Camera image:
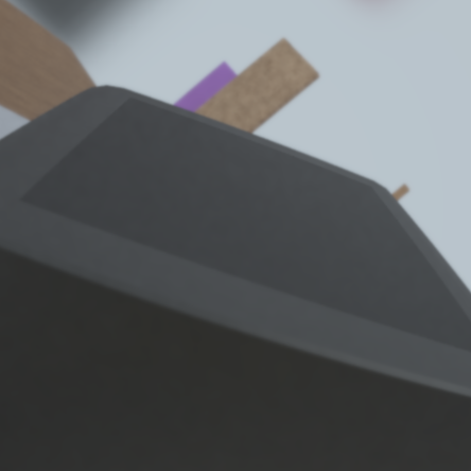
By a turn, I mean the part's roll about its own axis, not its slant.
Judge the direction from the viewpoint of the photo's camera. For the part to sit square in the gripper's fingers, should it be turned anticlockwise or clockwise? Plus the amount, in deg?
20° anticlockwise
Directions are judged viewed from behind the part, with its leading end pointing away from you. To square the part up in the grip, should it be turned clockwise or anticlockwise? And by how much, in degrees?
20° anticlockwise
